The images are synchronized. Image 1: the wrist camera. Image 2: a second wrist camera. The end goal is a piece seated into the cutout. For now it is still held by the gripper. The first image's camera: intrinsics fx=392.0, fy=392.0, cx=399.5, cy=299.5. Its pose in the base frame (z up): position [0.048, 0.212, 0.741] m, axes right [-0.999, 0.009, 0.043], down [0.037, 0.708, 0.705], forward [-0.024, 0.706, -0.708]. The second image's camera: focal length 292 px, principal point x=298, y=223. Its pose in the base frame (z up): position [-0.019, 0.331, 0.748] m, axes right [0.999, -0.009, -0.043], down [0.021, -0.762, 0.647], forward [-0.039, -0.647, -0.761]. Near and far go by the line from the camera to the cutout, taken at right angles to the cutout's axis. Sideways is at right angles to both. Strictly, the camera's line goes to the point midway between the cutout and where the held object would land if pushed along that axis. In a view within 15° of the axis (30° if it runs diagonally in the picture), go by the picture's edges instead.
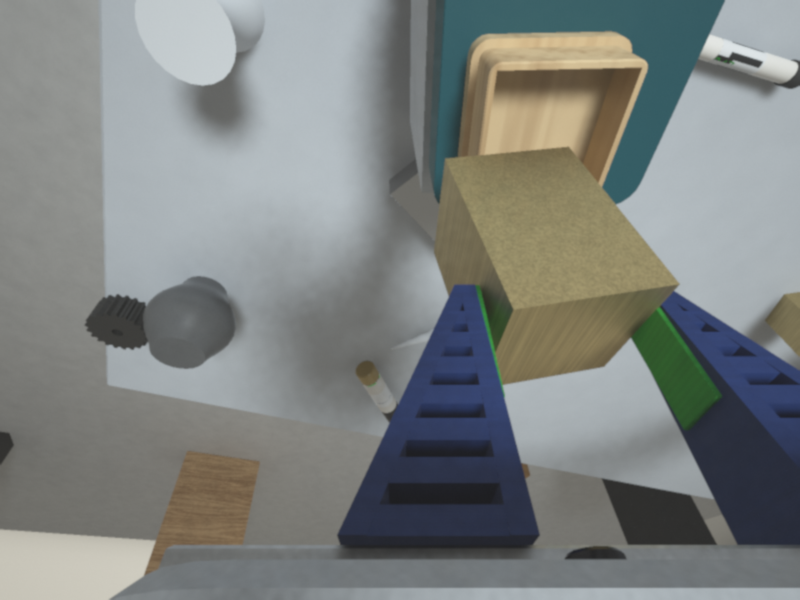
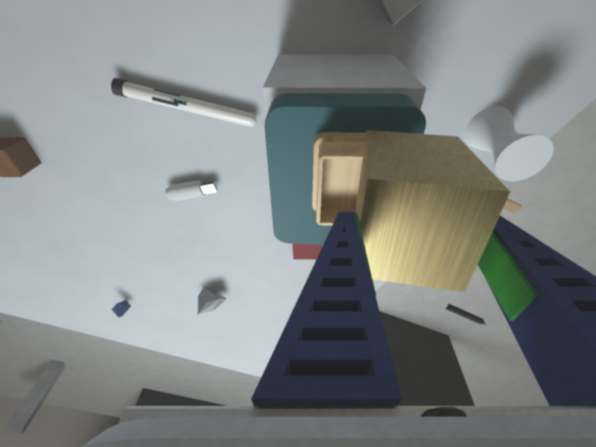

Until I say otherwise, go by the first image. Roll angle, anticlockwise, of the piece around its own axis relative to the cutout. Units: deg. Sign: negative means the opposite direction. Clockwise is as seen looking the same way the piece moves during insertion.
-1
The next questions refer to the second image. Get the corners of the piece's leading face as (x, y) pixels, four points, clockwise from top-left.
x=366, y=130, x=457, y=136, x=433, y=213, x=355, y=205
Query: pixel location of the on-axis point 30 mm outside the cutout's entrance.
x=369, y=241
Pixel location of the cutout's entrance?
x=359, y=194
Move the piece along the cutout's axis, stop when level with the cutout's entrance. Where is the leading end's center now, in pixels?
x=398, y=166
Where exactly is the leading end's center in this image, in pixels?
x=402, y=174
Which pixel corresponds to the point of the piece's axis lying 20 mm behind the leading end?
x=408, y=196
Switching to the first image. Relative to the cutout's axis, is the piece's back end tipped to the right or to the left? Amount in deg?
2 degrees right
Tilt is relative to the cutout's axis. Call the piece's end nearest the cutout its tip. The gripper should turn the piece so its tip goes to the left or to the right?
So the tip goes to the right.
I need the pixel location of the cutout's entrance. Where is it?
x=550, y=142
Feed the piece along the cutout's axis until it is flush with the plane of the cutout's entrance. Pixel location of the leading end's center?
x=489, y=192
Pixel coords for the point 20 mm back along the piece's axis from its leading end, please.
x=521, y=256
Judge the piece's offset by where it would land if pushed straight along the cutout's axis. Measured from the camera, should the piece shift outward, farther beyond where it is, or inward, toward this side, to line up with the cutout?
Inward
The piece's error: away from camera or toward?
Away from the camera.
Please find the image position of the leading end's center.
x=494, y=204
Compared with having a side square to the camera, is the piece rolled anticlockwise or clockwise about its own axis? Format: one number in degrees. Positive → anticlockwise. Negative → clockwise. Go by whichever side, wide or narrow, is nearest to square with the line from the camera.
-32
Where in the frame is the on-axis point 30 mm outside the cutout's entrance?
x=595, y=202
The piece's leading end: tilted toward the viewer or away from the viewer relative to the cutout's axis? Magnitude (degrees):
11 degrees toward
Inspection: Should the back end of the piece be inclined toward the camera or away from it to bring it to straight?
The back end should be inclined 11° toward the camera.
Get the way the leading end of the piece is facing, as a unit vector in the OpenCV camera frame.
[-0.19, -0.78, 0.59]
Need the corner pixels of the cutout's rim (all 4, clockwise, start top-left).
x=497, y=70, x=642, y=67, x=592, y=197, x=477, y=201
